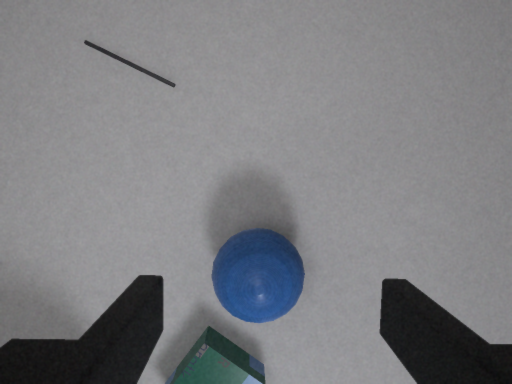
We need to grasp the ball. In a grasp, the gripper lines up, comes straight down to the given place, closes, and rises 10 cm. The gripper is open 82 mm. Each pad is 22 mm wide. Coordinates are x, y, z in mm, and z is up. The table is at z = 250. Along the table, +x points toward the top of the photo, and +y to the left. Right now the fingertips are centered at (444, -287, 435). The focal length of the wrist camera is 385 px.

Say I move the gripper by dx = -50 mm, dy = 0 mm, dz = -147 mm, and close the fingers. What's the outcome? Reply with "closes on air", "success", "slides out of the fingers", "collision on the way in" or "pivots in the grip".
success

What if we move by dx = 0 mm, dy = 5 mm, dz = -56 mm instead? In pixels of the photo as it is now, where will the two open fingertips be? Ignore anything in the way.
(178, 263) and (335, 265)

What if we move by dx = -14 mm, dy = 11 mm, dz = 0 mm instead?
(134, 339) and (349, 341)
